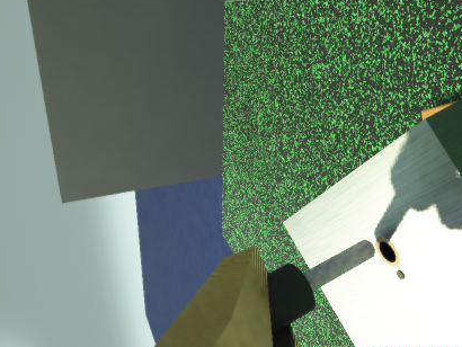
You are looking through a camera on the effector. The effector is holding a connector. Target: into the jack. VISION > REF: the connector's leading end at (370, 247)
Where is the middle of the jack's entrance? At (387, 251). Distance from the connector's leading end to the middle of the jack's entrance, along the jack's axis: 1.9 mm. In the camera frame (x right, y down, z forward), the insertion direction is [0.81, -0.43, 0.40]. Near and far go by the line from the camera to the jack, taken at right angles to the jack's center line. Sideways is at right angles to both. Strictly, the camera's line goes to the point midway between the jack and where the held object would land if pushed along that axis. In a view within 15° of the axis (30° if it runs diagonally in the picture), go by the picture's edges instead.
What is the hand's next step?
Tilt the connector's tail end 2 degrees toward the bottom of the picture and 2 degrees away from the viewer, pivoting on its tip. Shift the connector 2.6 mm toward the bottom of the picture and 1.5 mm toward the viewer. Then push it straight in.
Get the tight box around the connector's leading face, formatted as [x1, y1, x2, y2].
[365, 240, 375, 253]
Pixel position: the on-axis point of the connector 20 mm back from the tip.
(290, 291)
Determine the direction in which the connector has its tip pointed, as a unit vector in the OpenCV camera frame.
[0.83, -0.38, 0.42]
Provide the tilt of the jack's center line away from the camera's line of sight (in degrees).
59 degrees
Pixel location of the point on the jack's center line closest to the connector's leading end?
(380, 256)
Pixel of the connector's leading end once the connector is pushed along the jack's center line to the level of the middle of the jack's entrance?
(377, 242)
